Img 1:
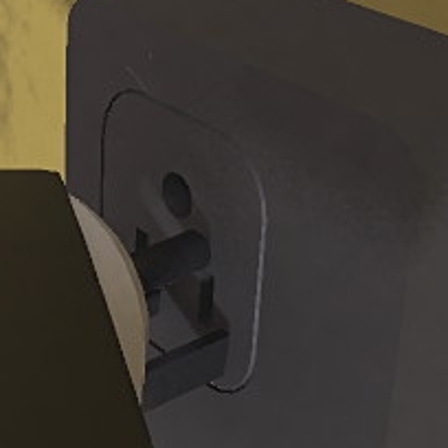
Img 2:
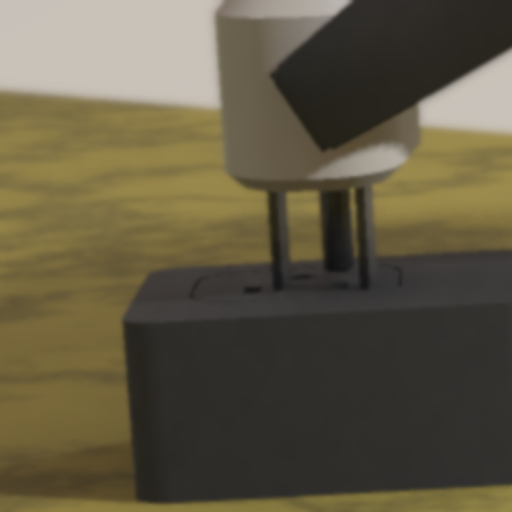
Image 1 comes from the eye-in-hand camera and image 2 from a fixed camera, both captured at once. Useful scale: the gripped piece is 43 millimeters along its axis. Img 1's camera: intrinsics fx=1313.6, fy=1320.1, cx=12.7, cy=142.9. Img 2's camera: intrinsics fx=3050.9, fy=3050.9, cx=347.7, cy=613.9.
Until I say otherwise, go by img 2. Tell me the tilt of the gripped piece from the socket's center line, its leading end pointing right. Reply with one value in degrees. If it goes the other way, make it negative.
0

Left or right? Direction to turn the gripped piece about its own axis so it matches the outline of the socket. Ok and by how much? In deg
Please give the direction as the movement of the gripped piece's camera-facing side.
right, 10°

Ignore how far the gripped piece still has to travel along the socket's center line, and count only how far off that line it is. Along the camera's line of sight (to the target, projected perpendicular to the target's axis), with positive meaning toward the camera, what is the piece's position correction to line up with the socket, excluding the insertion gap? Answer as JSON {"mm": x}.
{"mm": -4}

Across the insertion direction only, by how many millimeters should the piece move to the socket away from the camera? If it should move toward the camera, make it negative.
+4 mm

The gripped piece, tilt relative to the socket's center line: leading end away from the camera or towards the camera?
away
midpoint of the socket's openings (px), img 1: (174, 239)
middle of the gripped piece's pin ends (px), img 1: (195, 286)
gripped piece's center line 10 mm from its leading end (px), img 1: (127, 315)
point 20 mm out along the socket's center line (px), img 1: (36, 283)
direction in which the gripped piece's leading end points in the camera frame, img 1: [0.84, -0.28, 0.46]
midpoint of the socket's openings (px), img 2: (296, 282)
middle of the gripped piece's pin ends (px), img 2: (331, 278)
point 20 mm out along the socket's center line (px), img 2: (288, 146)
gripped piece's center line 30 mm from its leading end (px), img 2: (319, 73)
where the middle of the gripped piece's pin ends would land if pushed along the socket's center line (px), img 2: (332, 284)
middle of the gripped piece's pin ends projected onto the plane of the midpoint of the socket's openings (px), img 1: (200, 285)

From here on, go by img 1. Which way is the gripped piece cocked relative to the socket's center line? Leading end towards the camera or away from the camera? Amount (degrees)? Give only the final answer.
towards, 2°

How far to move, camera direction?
2 mm away from the camera.

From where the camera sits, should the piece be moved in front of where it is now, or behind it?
behind
